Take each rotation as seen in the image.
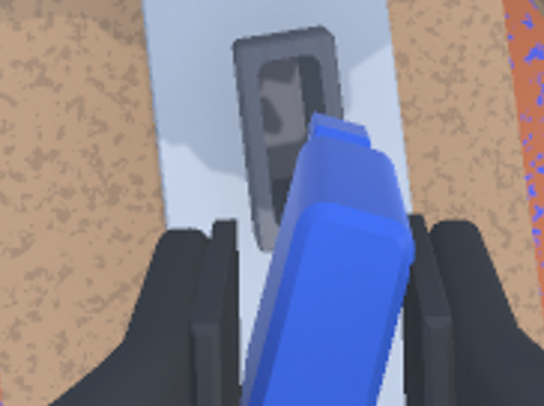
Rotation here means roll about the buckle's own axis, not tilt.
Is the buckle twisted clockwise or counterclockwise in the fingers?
Clockwise
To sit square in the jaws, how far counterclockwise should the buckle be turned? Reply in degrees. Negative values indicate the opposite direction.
17
